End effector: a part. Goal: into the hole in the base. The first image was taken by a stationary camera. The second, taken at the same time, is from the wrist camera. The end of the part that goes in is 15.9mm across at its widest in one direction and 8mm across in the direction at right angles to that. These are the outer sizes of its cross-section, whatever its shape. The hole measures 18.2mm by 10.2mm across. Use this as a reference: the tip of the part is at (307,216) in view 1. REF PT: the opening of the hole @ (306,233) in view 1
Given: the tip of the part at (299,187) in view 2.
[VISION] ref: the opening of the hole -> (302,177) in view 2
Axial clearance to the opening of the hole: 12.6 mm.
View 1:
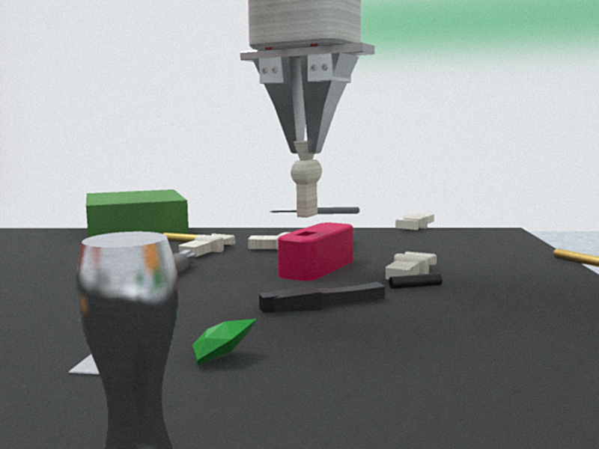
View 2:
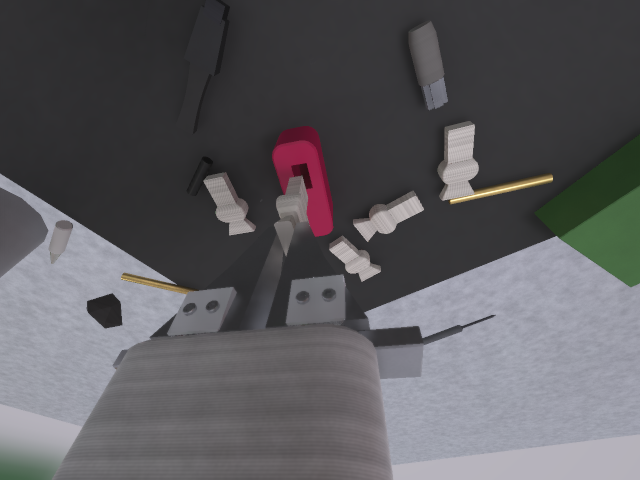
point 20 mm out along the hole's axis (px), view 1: (305,205)
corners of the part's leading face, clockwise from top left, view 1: (297,217), (307,214), (316,214), (306,217)
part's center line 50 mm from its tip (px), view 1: (306,144)
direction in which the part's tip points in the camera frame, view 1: [0.02, 0.98, 0.17]
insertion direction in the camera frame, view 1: [0.01, 0.99, 0.17]
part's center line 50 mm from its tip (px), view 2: (289,238)
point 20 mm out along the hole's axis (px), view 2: (299,192)
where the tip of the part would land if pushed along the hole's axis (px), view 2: (301,177)
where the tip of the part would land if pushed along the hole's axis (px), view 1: (307,233)

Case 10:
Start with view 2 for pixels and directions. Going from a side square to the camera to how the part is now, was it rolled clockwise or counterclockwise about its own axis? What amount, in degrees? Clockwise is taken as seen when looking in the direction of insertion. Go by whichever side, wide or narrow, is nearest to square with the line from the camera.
counterclockwise, 24°

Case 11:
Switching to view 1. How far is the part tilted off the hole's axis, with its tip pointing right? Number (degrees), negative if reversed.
0

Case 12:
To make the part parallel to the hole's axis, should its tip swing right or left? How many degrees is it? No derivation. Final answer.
0°
